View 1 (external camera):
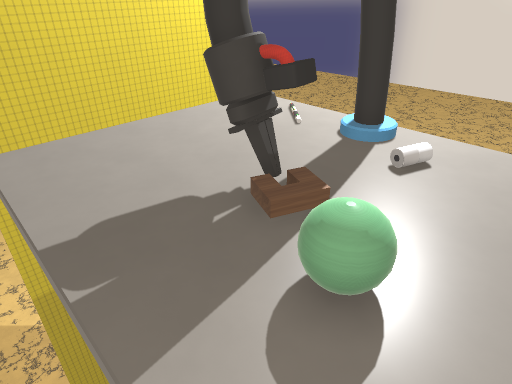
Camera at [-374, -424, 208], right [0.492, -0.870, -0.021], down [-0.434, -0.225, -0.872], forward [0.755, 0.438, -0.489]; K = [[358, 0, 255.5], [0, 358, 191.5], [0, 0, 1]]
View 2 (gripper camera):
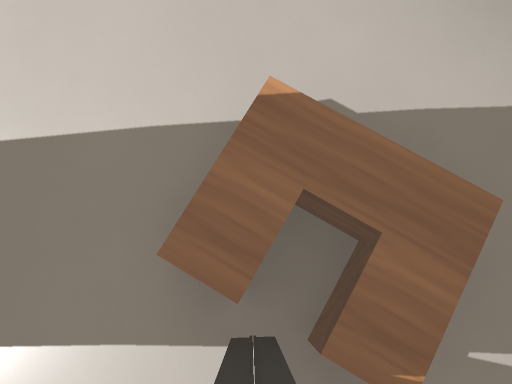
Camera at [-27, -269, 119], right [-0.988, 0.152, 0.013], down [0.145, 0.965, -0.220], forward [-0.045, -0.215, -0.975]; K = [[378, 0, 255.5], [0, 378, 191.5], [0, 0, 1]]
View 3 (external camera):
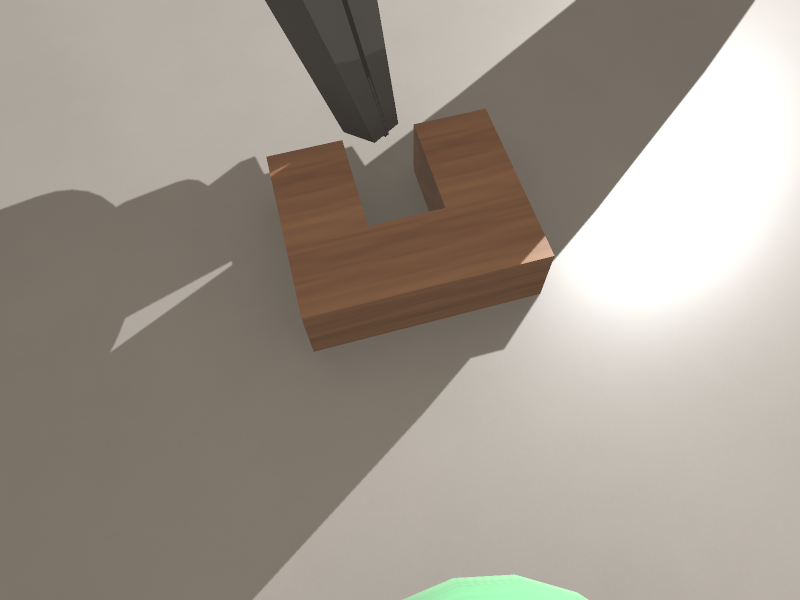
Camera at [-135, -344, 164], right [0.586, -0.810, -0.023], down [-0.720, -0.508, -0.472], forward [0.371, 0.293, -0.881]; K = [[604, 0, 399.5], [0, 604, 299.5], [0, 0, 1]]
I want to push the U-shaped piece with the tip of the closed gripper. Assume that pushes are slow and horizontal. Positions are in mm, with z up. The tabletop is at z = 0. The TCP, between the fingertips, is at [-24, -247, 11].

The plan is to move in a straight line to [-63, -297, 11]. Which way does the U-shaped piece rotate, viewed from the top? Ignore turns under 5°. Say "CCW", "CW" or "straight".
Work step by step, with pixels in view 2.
The push goes from [253, 363] to [358, 165].
In view 2, it goes mostly up.
The center of mass is at [330, 223].
The push's line passes through the center of mass.
Pushing up, through the center of mass, slides it with almost no turn.
Answer: straight
